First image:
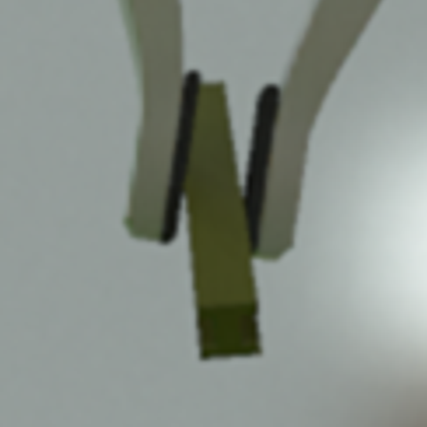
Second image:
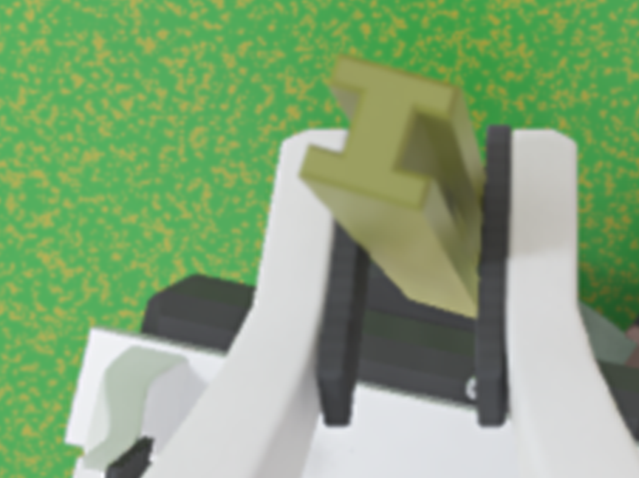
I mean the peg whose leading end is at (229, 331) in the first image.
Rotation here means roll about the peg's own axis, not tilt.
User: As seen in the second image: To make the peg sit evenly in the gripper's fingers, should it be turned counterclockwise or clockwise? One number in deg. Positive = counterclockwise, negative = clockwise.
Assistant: 16
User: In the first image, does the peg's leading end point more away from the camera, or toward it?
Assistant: Toward
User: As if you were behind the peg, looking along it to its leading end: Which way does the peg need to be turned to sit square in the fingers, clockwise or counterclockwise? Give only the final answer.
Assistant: Counterclockwise
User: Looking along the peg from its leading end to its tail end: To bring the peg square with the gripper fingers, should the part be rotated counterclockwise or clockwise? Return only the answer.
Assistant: Clockwise
